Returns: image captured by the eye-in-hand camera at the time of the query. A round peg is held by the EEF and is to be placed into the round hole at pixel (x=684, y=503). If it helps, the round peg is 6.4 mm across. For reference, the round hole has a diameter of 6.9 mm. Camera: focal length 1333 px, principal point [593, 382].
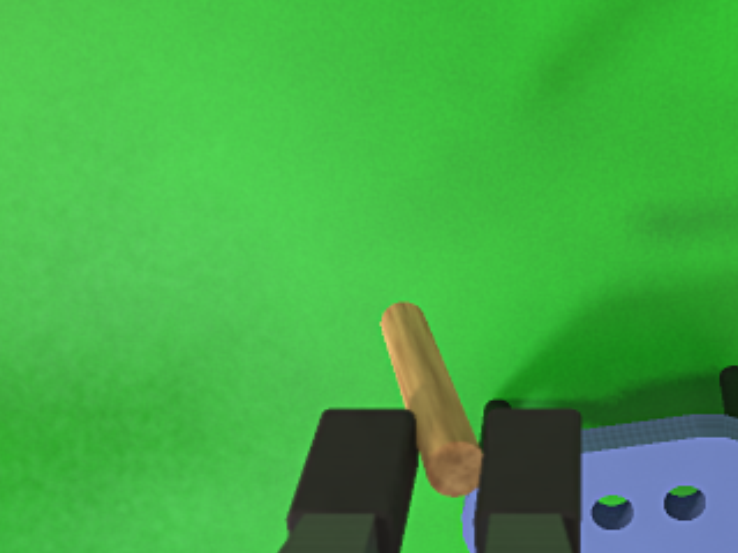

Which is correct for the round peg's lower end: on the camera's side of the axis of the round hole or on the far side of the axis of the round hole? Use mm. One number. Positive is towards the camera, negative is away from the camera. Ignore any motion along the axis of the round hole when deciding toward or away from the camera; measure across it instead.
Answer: 33.2
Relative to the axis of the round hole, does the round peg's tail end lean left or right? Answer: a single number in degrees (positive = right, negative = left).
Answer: 13
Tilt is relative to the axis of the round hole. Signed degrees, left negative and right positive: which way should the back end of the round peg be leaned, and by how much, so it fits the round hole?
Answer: -13°
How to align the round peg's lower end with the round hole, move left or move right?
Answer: right
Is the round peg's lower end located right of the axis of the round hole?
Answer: no
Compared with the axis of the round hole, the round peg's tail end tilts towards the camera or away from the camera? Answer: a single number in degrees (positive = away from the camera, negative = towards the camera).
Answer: -10
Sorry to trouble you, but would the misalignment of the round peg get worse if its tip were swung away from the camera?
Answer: Yes
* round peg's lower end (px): [403, 323]
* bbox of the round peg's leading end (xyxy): [381, 302, 425, 344]
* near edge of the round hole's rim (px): [686, 485]
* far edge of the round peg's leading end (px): [404, 344]
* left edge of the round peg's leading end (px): [380, 323]
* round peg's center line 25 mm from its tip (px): [424, 380]
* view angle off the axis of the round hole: 35 degrees
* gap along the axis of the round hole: 7.0 mm
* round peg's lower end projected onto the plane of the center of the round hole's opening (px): [409, 302]
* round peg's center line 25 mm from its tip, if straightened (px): [378, 412]
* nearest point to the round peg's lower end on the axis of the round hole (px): [687, 528]
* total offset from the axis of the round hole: 55.0 mm
